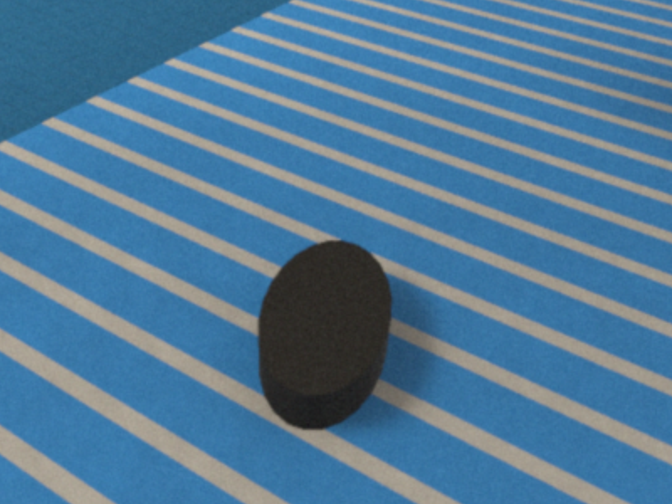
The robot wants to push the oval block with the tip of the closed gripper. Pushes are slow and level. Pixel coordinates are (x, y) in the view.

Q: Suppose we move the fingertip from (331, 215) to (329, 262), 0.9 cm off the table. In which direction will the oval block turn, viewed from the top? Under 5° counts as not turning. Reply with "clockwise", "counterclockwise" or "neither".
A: neither
